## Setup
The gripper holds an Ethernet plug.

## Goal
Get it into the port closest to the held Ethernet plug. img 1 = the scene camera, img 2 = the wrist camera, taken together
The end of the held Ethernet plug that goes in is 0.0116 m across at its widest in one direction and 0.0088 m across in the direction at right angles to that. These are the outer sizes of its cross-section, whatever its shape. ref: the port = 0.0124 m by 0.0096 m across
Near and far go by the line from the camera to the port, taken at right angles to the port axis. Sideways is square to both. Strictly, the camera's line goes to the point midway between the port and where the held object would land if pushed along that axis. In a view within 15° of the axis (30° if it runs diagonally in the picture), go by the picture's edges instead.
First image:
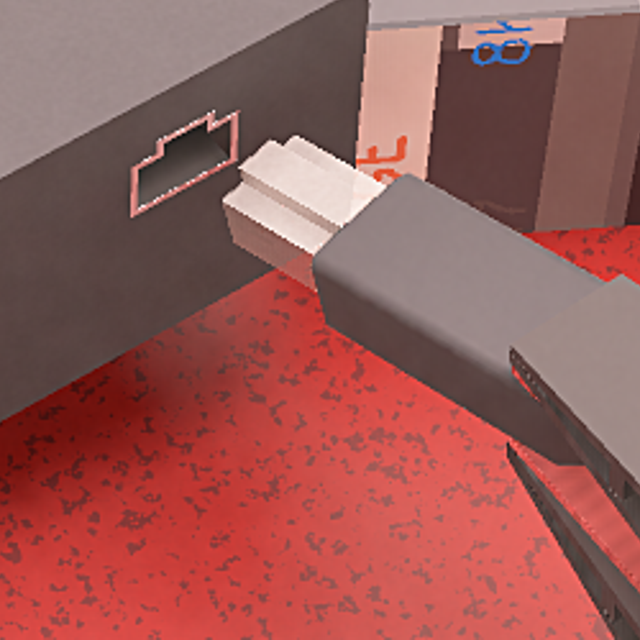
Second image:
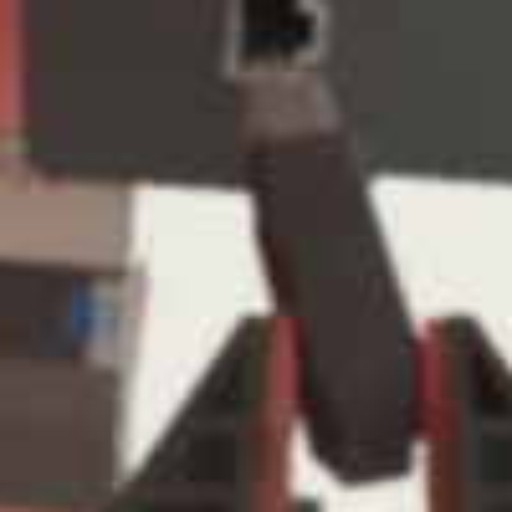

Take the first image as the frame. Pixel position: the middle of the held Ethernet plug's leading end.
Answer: (263, 187)
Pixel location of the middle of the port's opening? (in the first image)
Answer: (184, 164)
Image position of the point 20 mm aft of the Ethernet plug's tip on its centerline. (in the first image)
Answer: (401, 268)
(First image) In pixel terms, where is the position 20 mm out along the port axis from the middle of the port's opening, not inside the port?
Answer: (293, 290)
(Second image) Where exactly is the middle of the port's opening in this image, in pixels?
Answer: (268, 27)
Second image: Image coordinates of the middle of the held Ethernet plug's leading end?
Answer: (274, 95)
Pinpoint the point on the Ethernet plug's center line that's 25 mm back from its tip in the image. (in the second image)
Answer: (318, 247)
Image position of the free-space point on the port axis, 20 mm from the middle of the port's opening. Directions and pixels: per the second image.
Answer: (258, 110)
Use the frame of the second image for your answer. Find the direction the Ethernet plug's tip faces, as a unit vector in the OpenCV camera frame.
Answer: [-0.22, -0.67, 0.71]
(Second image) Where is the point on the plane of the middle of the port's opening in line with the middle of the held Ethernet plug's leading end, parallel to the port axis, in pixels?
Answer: (277, 62)
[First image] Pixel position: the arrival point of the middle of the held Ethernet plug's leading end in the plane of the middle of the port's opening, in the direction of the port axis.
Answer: (219, 137)
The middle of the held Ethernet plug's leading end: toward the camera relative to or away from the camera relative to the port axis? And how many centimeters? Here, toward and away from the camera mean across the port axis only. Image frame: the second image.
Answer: 0.45 cm away
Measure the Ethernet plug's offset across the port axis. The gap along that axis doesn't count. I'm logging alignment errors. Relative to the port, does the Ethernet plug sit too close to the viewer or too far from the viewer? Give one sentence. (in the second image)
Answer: It sits too far from the viewer.
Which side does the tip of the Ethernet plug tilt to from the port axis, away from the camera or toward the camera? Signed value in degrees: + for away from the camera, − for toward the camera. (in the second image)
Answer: -10
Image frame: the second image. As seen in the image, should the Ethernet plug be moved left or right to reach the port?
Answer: Left
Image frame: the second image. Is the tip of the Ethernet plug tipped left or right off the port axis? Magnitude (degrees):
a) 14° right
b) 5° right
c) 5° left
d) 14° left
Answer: d
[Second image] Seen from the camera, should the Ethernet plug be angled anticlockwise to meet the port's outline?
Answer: No
